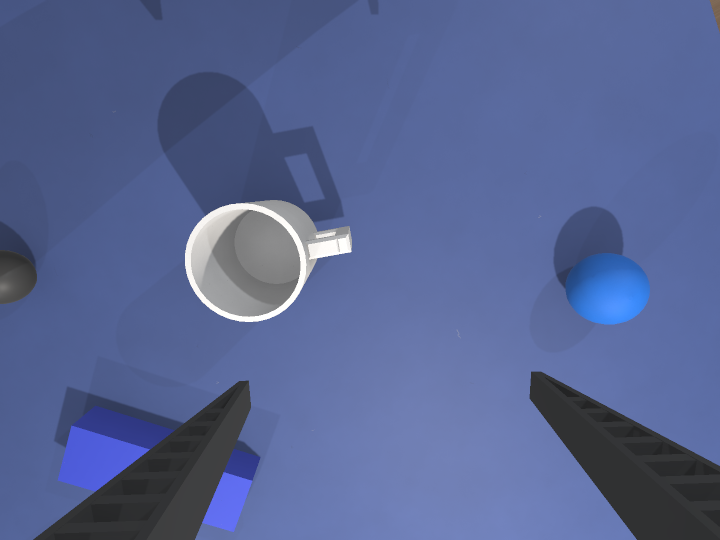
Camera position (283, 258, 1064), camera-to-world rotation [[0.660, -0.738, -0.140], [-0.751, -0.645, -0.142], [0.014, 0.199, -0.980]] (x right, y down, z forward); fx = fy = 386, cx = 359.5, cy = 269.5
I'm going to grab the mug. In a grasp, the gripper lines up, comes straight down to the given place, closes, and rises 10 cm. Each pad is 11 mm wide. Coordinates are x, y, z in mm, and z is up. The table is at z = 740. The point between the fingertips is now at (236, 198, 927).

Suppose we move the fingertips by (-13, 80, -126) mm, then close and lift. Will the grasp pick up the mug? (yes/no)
yes

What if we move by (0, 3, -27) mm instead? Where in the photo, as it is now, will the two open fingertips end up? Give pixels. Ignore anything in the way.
(259, 359) and (499, 351)

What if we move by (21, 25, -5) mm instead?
(236, 310) and (518, 302)

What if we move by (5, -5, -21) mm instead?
(278, 368) and (525, 360)

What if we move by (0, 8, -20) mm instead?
(247, 360) and (498, 352)

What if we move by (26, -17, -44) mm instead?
(333, 332) and (553, 325)

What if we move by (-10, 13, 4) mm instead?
(202, 396) and (492, 387)

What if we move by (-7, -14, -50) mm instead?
(287, 371) and (496, 364)

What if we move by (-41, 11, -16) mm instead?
(183, 424) and (430, 416)
